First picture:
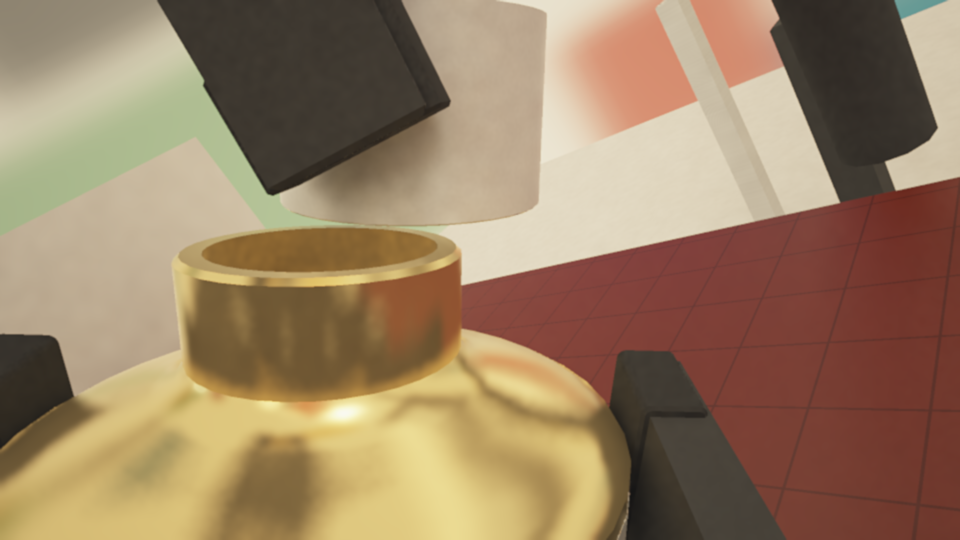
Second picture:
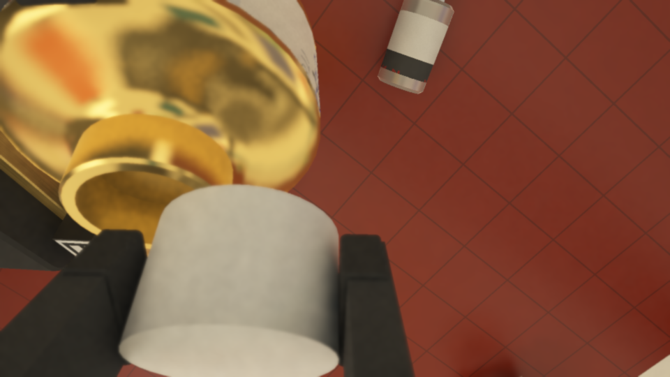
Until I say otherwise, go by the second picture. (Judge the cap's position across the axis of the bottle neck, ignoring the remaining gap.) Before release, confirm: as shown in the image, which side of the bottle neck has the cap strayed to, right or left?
Right
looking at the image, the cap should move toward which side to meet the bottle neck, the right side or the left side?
the left side
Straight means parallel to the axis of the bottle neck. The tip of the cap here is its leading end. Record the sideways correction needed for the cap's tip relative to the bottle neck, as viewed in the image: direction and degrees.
Left, 4°
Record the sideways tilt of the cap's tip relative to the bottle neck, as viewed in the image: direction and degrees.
Right, 4°
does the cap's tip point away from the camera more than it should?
no
